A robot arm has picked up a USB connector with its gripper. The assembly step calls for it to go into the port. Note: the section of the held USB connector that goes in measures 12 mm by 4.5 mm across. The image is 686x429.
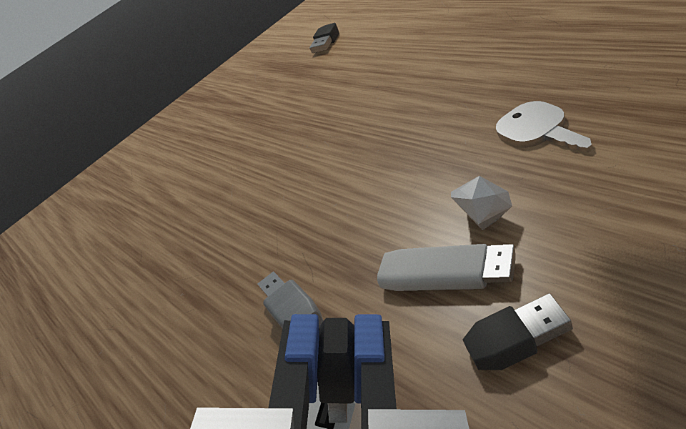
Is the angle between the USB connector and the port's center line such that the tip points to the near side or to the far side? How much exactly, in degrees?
0°
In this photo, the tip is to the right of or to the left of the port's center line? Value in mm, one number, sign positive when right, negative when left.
2.2
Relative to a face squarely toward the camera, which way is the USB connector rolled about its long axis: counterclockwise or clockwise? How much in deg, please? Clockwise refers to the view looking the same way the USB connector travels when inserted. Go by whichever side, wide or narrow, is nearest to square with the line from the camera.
3° clockwise
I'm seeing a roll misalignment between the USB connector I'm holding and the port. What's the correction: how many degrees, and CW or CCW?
13° CW
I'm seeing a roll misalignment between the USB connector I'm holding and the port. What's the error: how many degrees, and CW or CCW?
13° CCW
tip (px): (338, 400)
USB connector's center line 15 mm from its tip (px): (337, 370)
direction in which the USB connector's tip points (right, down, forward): [0.01, 0.70, 0.71]
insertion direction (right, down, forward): [0.01, 0.70, 0.71]
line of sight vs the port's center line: 27°
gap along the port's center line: 1.5 mm
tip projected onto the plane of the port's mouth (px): (338, 403)
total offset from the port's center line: 2.2 mm
